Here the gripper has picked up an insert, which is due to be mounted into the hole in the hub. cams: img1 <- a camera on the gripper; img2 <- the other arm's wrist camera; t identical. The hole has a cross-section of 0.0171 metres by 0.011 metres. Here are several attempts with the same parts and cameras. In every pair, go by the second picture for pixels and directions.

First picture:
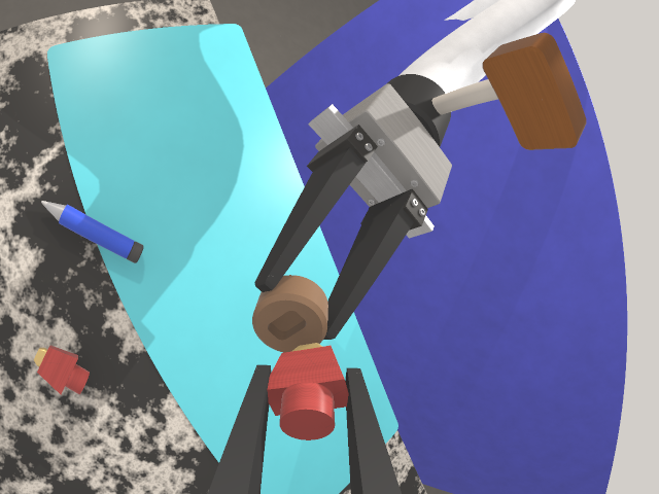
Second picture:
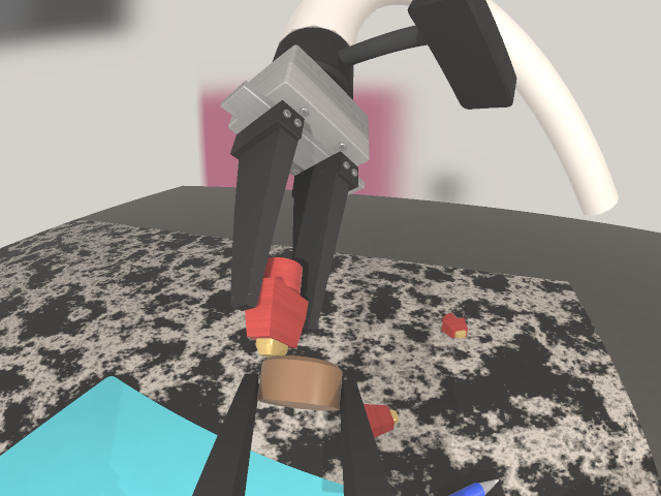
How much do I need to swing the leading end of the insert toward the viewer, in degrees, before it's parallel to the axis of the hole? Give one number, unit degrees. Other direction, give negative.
1
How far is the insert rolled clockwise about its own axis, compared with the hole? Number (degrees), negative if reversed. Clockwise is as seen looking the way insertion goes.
27
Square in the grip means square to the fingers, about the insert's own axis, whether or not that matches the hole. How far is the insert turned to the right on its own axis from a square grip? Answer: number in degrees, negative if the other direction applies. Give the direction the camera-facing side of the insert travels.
15

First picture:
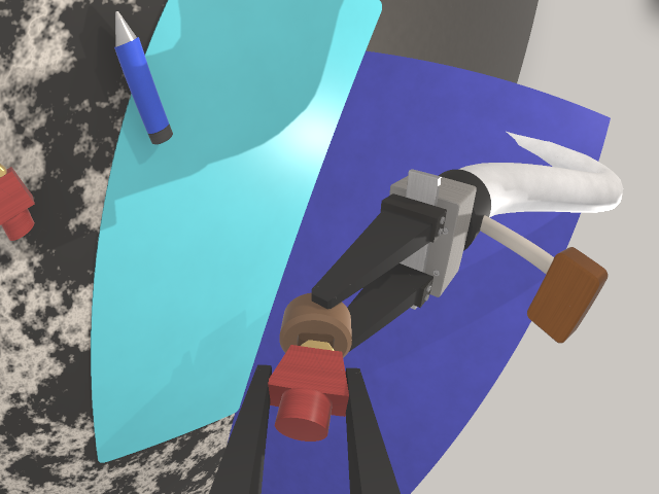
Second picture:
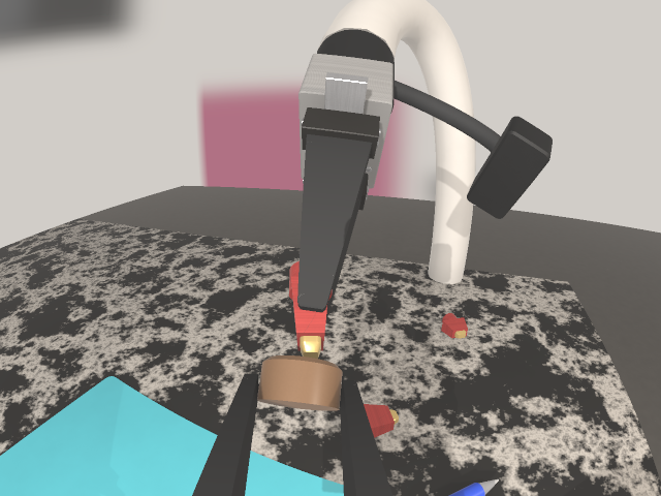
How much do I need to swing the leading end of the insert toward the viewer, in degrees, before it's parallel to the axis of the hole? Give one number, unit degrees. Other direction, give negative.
-6
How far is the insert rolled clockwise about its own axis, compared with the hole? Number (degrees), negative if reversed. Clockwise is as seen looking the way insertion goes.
0
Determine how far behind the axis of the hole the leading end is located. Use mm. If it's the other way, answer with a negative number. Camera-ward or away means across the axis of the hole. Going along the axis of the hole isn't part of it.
-1.3
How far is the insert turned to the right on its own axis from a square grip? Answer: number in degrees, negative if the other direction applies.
1

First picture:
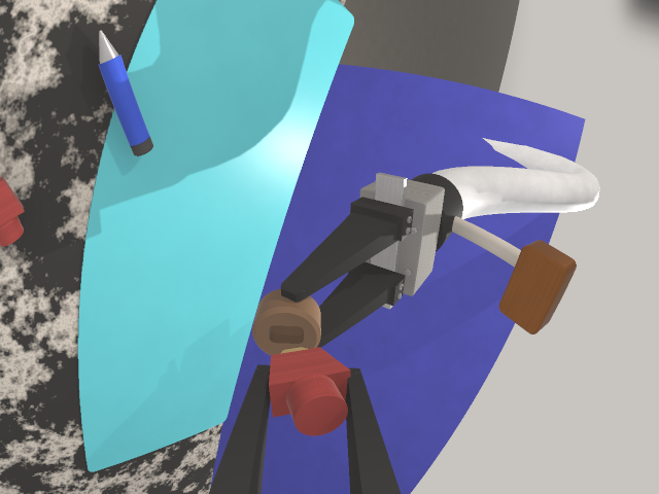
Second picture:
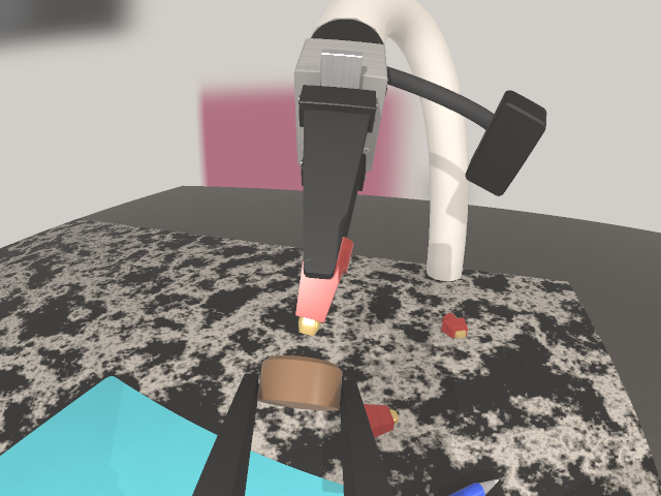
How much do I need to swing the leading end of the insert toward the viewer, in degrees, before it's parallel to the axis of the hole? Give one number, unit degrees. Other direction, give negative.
17
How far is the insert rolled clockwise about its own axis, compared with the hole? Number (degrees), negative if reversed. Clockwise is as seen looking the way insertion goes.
-1
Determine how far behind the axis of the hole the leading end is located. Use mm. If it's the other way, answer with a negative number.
-3.9
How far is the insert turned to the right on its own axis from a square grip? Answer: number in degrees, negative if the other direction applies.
3

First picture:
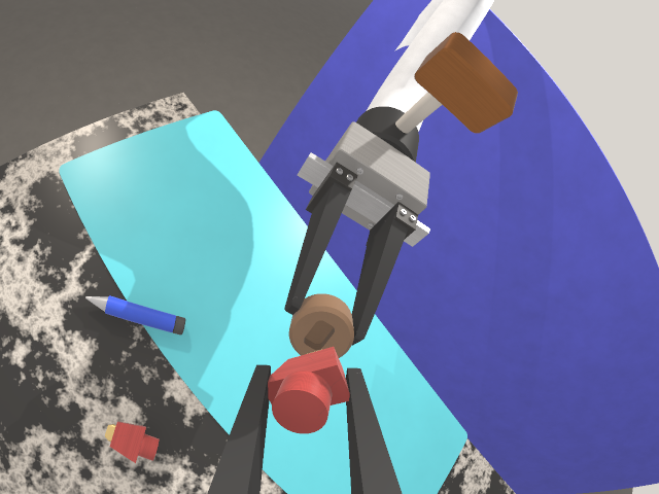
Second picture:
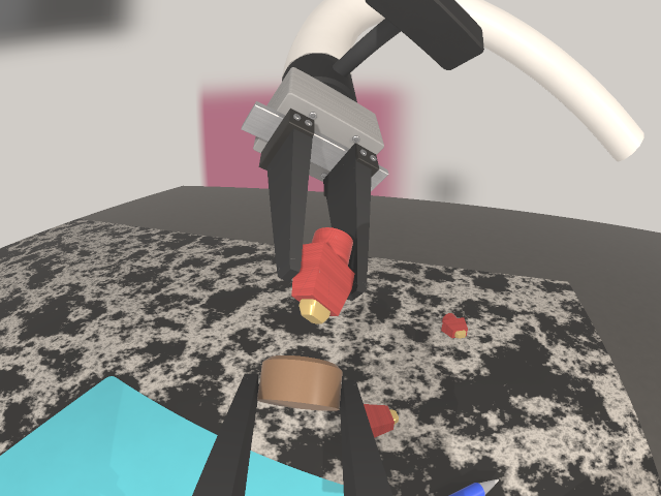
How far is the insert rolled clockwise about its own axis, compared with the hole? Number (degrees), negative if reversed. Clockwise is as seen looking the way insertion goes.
34
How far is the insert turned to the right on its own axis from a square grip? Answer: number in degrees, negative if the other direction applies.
24

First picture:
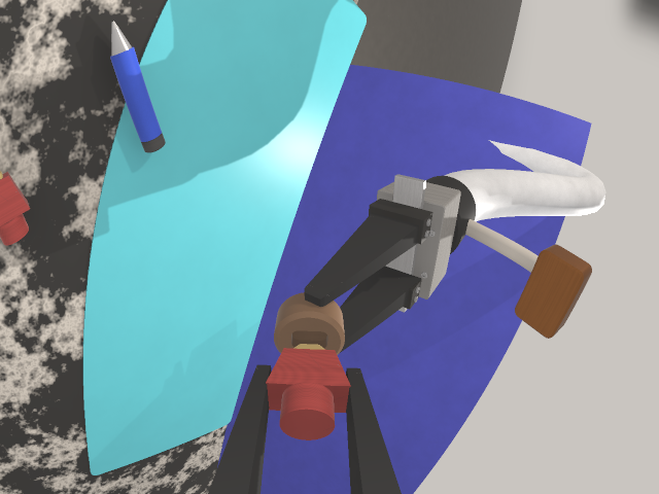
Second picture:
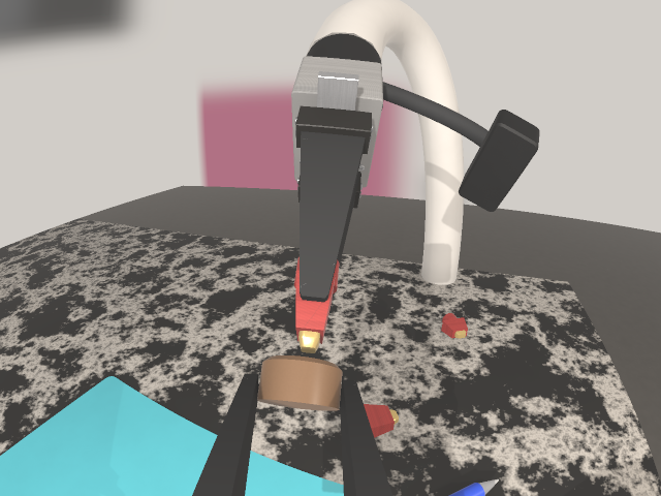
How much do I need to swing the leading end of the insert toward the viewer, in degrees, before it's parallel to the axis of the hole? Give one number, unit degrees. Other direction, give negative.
0
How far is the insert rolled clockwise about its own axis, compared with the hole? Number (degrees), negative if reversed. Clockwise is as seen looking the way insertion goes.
0
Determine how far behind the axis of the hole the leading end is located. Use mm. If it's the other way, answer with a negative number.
0.0
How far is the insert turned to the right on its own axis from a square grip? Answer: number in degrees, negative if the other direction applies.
0

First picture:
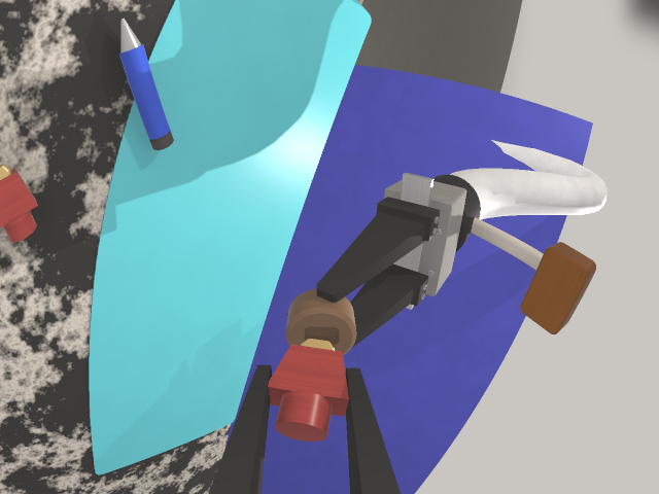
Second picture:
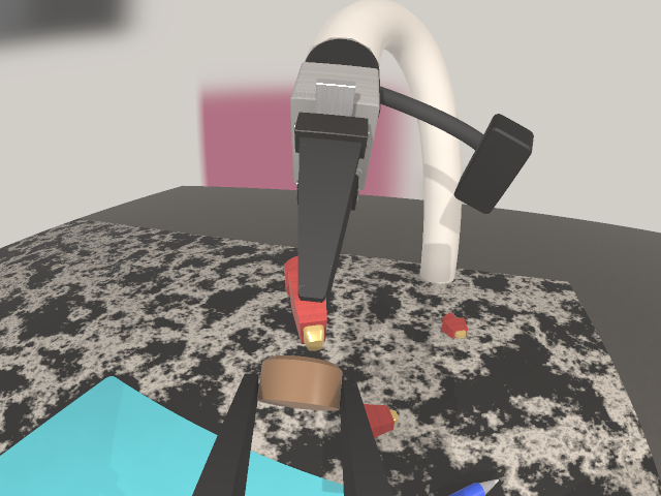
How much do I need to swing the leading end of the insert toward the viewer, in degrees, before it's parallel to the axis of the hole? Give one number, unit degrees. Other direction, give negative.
-9
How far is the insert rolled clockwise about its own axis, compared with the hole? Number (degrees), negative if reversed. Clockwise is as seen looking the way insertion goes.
0
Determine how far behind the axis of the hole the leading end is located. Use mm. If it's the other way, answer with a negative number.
1.5
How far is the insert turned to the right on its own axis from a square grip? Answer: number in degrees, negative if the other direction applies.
1
